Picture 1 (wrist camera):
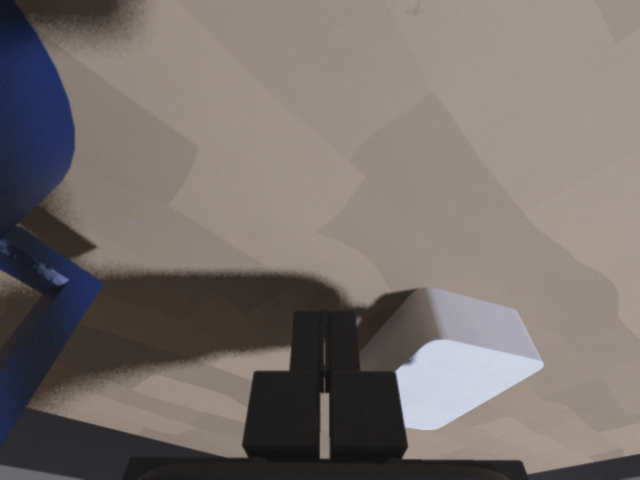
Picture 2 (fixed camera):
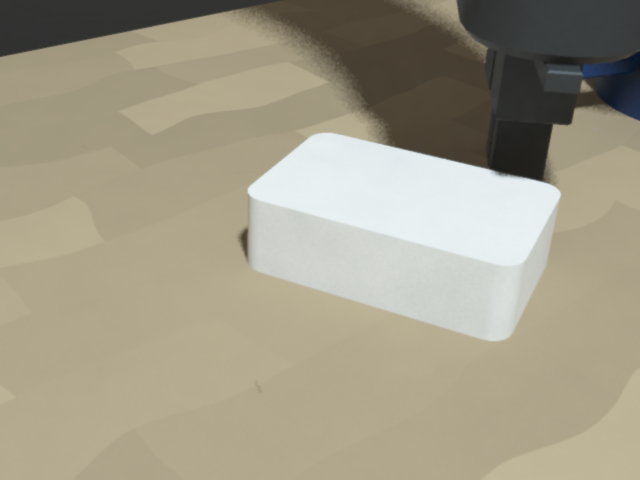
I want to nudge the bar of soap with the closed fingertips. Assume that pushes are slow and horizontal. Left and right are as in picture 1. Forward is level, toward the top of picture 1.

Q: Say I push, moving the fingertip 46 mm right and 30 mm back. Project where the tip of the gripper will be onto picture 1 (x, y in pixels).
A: (423, 359)

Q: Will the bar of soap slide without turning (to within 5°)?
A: No

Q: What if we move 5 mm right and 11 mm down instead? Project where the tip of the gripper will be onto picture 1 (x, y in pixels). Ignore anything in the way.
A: (336, 300)

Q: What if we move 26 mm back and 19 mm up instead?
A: (324, 395)

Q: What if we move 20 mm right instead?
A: (375, 322)
